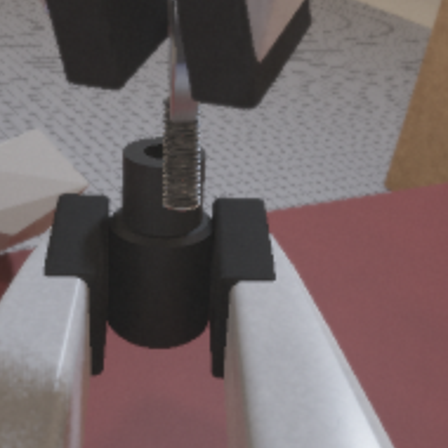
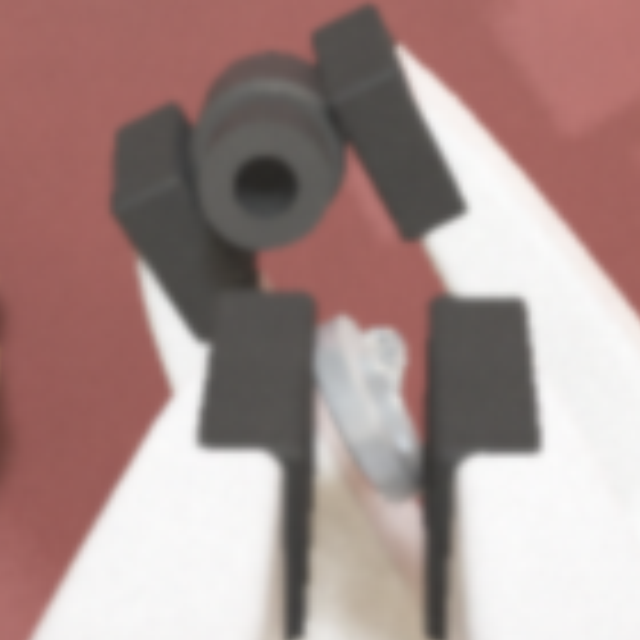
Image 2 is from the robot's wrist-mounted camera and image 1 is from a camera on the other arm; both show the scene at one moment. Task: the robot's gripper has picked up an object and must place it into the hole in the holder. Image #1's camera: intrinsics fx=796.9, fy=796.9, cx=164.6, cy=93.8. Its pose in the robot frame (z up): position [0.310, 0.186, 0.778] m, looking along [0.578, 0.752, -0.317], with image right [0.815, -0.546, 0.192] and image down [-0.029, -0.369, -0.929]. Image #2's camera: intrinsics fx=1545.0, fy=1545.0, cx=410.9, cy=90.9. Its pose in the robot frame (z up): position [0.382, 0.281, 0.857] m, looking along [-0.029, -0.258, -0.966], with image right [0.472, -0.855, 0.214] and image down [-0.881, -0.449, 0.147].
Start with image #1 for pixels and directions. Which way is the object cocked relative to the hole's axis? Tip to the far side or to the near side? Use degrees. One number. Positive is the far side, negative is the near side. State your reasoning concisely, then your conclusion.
If it were straight, the object would be seen about 65° from end-on
It's seen about 73° from end-on
Its tail end leans 73 - 65 = 8° to the far side, so its tip points to the near side
Answer: -8

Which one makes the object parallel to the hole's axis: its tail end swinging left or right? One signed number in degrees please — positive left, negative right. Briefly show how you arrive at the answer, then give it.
Tip at (181, 205)
10 mm back along its center line: (181, 109)
If it were straight, that would be at (186, 113)
The difference has a component of 4.3 px left
At about 9.98 px/mm, that's 4.3 / 9.98 = 0.4 mm
Its tail end leans asin(0.4 / 10) = 2° that way, so its tip points right
Answer: -2

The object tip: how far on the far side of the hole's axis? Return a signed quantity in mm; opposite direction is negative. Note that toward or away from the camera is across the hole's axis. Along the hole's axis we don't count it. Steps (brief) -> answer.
Image #1: tip at (181, 205), hole at (164, 151)
Image #2: tip at (380, 351), hole at (265, 186)
Let g be the gap along the axis, d the offset away from image #1's camera, and s the offset to the right in image #1
s ≈ 2.2 mm
In image #1 it looks -5.4 mm out along the axis: 0.93 g + 0.36 d = -5.4
In image #2 it looks 11.9 mm out along the axis: 0.26 g - 0.82 d - 0.52 s = 11.9
Solving: g = 0.3 mm, d = -15.8 mm
Answer: -15.8

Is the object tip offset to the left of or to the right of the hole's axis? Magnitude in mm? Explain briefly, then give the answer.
Tip at (181, 205), hole at (164, 151)
Gap along the axis ≈ 0.4 mm
Pushed straight in, it lands at (181, 208)
Its miss has a component of 19.3 px right
Scale that way ≈ 8.87 px/mm
Offset = 19.3 / 8.87 = 2.2 mm
Answer: right, 2.2 mm
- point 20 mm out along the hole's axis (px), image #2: (257, 266)
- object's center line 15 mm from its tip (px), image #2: (368, 408)
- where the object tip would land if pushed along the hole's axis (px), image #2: (379, 350)
